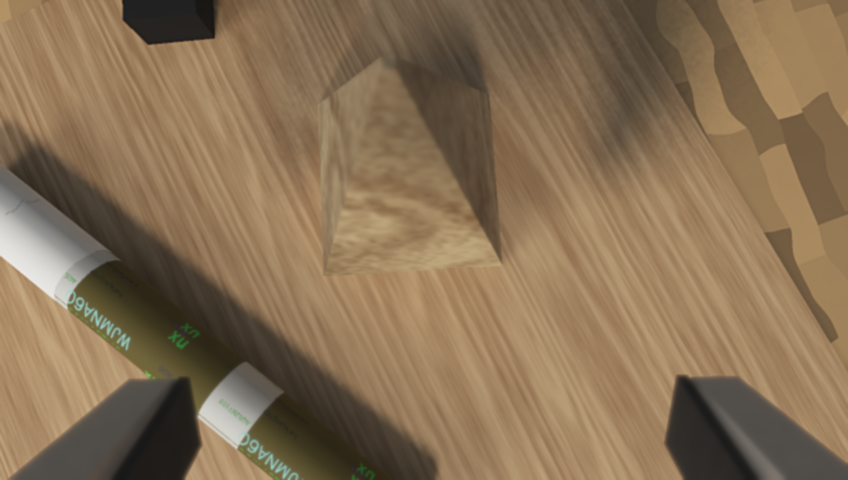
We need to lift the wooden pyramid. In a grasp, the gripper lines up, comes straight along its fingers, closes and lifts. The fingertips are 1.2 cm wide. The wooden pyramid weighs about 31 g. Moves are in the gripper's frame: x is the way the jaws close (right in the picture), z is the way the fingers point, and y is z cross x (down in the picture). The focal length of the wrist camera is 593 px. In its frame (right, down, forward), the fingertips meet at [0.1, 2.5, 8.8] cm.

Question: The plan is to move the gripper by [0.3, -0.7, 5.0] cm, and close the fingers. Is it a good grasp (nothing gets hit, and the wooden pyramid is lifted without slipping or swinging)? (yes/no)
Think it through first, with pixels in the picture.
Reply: Open fingertips: [287, 242] and [602, 240]
Their height above the table: 1.9 cm
Way in: clear.
The fingers overlap it by 0.5 cm from their tips.
They meet a corner or a slope.
That's too steep for friction to hold.
Answer: no
